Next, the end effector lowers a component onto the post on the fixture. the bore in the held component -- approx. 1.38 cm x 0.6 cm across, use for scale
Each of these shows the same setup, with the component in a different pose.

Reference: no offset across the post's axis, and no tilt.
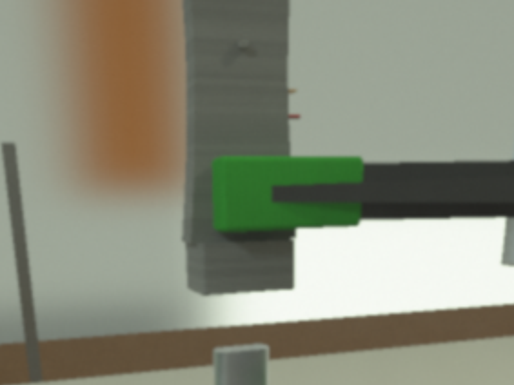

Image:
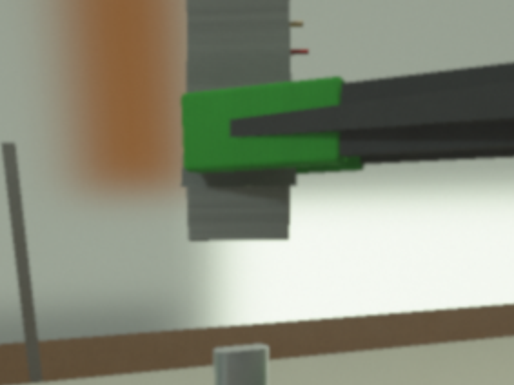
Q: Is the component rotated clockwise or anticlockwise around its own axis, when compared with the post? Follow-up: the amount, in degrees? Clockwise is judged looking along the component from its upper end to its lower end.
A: 22.3° clockwise
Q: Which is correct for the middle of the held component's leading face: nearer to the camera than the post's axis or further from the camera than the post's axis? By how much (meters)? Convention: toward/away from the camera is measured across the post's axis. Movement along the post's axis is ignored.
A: 0.0002 m nearer
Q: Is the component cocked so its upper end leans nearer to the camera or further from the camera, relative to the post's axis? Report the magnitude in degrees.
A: 1.8° nearer
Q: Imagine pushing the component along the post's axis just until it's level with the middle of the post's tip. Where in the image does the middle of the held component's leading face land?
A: (241, 348)
